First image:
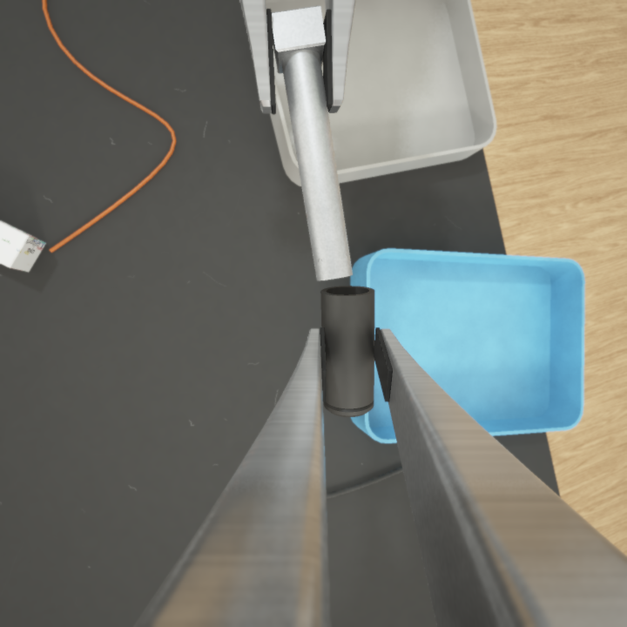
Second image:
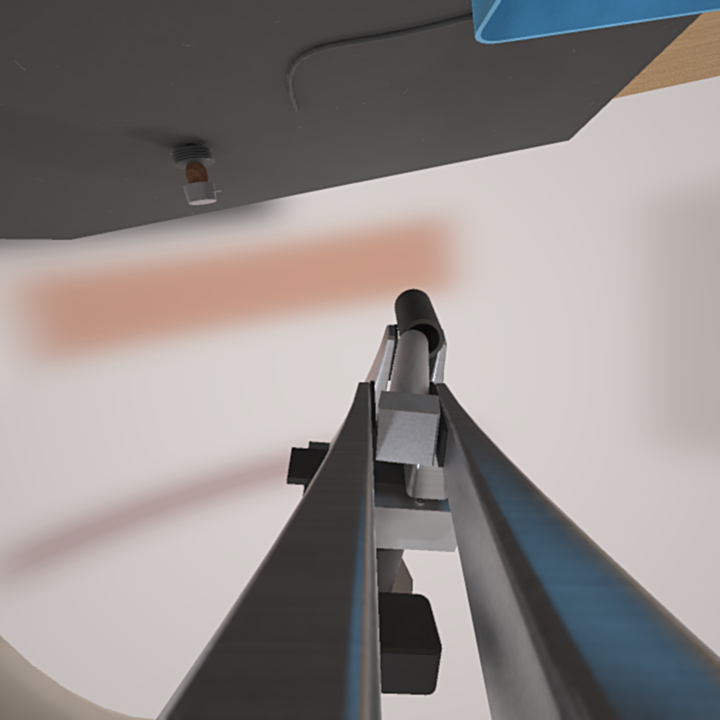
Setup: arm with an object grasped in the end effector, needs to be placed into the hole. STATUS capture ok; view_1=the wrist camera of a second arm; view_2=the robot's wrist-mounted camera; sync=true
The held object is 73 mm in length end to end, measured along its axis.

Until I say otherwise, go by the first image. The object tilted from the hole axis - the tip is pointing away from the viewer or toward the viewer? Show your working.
If it were straight, the object would be seen about 81° from end-on
It's seen about 87° from end-on
Its rear end leans 87 - 81 = 6° away from the viewer, so its tip points toward the viewer
So: toward

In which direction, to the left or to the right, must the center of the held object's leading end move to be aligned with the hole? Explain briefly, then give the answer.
Tip at [334, 277], hole at [347, 290]
Gap along the axis ≈ 4.3 mm
Pushed straight in, it lands at [335, 291]
Its miss has a component of 12.7 px to the left
Scale that way ≈ 3.21 px/mm
Offset = 12.7 / 3.21 = 4.0 mm
So: right

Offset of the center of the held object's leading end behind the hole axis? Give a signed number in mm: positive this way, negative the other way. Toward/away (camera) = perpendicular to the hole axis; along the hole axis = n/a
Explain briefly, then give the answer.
The first image: tip at [334, 277], hole at [347, 290]
The second image: tip at [412, 344], hole at [422, 339]
Let g be the gap along the axis, d the offset away from the first image's camera, and s the offset to the right in the first image
s ≈ -4.0 mm
In the first image it looks 4.1 mm out along the axis: 0.98 g + 0.19 d = 4.1
In the second image it looks 0.8 mm out along the axis: 0.41 g - 0.81 d + 0.42 s = 0.8
Solving: g = 4.4 mm, d = -0.9 mm
So: -0.9
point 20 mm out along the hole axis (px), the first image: [347, 225]
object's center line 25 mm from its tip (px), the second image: [411, 366]
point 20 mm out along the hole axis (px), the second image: [429, 362]
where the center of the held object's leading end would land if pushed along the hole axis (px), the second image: [411, 340]

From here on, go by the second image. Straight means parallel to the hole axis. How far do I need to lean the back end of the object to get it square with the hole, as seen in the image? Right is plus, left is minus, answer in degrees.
5°

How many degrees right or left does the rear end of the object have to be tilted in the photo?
5° right.
